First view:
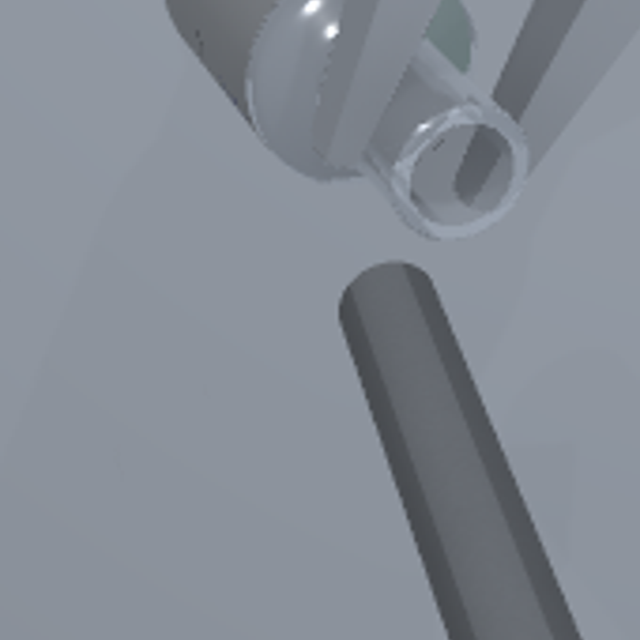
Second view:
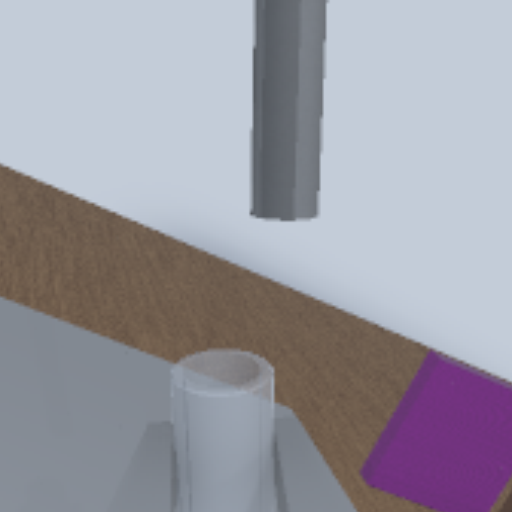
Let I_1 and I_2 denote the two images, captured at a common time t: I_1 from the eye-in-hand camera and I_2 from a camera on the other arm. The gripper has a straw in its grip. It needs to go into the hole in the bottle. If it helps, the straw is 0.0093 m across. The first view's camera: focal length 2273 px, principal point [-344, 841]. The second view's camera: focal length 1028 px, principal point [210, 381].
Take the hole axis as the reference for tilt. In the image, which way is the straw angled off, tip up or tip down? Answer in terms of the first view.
Tip up
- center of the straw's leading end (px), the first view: [386, 305]
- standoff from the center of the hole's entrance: 19 mm
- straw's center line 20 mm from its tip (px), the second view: [288, 63]
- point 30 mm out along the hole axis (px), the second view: [215, 155]
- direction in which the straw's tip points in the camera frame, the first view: [0.06, -0.65, 0.76]
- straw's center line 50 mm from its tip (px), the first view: [496, 593]
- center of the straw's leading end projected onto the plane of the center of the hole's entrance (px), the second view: [284, 337]
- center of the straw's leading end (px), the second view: [284, 214]
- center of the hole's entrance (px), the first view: [461, 175]
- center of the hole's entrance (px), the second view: [221, 370]
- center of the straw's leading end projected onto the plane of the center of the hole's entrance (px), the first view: [337, 240]
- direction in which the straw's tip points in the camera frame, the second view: [-0.01, 0.95, 0.33]

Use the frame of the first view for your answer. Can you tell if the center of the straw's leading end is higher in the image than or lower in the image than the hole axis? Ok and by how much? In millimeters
lower, 7 mm

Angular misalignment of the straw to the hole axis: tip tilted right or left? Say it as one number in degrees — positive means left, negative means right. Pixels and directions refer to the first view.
-4

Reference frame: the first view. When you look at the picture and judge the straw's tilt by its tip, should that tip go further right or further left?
The tip should go further left.
